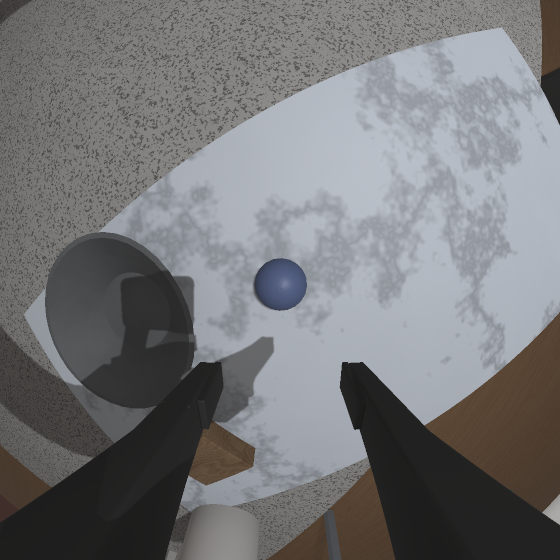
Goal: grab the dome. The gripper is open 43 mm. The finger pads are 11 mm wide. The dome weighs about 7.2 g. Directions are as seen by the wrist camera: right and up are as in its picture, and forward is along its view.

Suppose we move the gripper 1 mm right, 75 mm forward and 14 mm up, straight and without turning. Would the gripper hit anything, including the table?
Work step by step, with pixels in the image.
Path of the gripper's tip: (281, 375) to (282, 313)
Height above the table: 99 mm to 22 mm
Nothing is in the way.
Answer: No.

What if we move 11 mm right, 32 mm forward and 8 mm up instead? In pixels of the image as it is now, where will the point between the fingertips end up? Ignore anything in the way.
(304, 336)

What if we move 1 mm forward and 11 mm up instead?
(281, 344)

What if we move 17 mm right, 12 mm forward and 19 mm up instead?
(324, 318)

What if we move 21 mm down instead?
(281, 425)
